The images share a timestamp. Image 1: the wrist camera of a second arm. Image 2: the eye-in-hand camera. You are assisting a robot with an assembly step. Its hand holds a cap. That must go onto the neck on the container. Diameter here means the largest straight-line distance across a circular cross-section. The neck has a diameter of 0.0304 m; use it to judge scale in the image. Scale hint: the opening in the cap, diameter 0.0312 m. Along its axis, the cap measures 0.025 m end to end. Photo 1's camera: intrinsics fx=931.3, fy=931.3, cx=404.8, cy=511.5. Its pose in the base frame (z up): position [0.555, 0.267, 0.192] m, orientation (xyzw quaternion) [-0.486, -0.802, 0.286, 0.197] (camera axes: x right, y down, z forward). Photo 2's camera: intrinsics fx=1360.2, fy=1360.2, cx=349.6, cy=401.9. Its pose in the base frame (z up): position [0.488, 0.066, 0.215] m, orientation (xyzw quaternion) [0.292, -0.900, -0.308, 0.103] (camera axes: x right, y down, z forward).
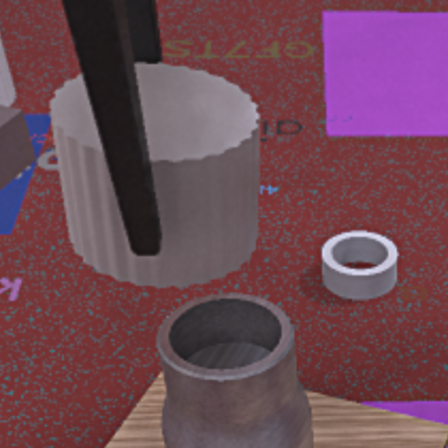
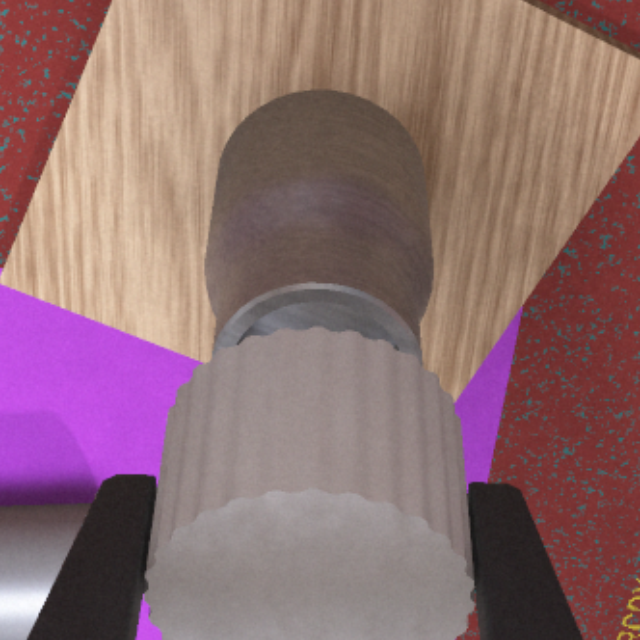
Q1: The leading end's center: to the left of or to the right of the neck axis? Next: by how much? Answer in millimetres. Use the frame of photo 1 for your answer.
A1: left, 9 mm
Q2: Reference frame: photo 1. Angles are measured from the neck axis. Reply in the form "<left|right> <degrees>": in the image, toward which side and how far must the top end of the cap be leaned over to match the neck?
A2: left 5
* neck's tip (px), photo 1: (225, 332)
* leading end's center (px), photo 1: (165, 232)
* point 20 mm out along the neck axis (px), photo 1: (215, 255)
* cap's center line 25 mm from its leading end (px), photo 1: (157, 111)
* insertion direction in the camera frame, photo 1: [-0.04, 0.65, 0.76]
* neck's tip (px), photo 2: (317, 374)
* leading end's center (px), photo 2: (314, 439)
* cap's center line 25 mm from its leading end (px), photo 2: (309, 599)
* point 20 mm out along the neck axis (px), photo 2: (314, 465)
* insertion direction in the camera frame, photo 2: [-0.01, -0.61, 0.79]
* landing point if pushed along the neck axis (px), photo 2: (317, 321)
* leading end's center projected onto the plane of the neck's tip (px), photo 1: (183, 335)
